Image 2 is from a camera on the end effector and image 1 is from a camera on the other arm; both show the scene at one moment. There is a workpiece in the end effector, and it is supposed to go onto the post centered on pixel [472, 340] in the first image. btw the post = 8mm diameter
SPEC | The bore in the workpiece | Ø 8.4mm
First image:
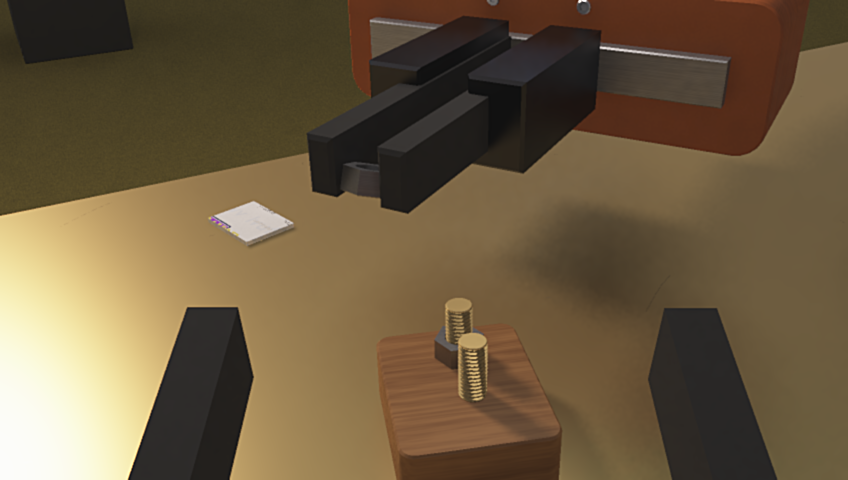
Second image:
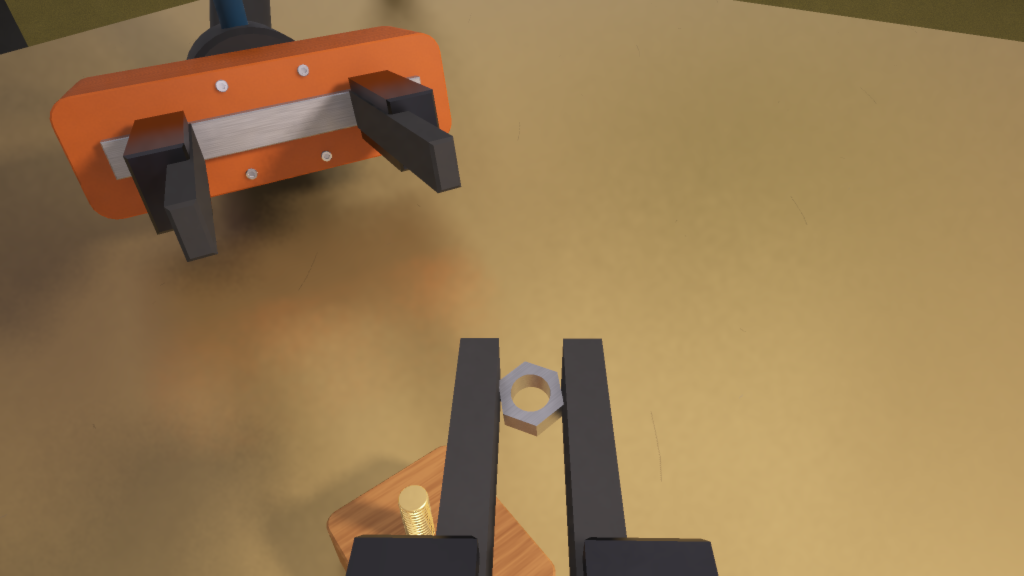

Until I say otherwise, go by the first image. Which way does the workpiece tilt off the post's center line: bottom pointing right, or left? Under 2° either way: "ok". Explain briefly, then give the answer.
Bottom at (368, 193)
10 mm back along its center line: (373, 155)
If it were straight, that would be at (365, 157)
The difference has a component of 6.8 px right
At about 3.87 px/mm, that's 6.8 / 3.87 = 1.8 mm
Its upper end leans asin(1.8 / 10) = 10° that way, so its bottom points left
Final answer: Left

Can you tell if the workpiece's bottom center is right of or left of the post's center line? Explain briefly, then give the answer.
Bottom at (368, 193), post at (472, 340)
Gap along the axis ≈ 37.1 mm
Pushed straight on, it lands at (375, 312)
Its miss has a component of 96.6 px left
Scale that way ≈ 3.63 px/mm
Offset = 96.6 / 3.63 = 26.6 mm
Final answer: Left

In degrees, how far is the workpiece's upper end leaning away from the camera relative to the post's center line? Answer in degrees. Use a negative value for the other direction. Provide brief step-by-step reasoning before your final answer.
Bottom at (368, 193)
10 mm back along its center line: (373, 155)
If it were straight, that would be at (365, 157)
The difference has a component of 3.8 px away from the camera
At about 1.49 px/mm, that's 3.8 / 1.49 = 2.6 mm
Its upper end leans asin(2.6 / 10) = 15° that way, so its bottom points toward the camera
Final answer: 15

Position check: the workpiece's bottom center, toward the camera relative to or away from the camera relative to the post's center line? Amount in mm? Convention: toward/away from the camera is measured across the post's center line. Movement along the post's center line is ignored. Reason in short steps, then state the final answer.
The first image: bottom at (368, 193), post at (472, 340)
The second image: bottom at (531, 404), post at (412, 497)
Let g be the gap along the axis, d the offset away from the first image's camera, and s the offset to the right in the first image
s ≈ -26.6 mm
In the first image it looks 38.1 mm out along the axis: 0.82 g + 0.57 d + 0.04 s = 38.1
In the second image it looks 11.9 mm out along the axis: 0.54 g - 0.82 d - 0.16 s = 11.9
Solving: g = 37.2 mm, d = 15.2 mm
Final answer: 15.2 mm away
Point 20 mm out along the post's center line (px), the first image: (473, 276)
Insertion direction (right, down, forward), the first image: [0.02, 0.88, 0.47]
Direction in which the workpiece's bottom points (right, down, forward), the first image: [-0.15, 0.96, 0.22]
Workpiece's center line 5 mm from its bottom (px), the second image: (530, 395)
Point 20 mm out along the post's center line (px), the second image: (402, 451)
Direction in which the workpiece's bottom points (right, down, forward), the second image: [0.05, 0.53, 0.84]
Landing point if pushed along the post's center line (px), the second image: (531, 497)

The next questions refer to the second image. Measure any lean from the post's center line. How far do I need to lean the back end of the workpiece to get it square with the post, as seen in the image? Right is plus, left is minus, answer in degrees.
4°

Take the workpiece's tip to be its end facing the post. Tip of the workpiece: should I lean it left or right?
Left.
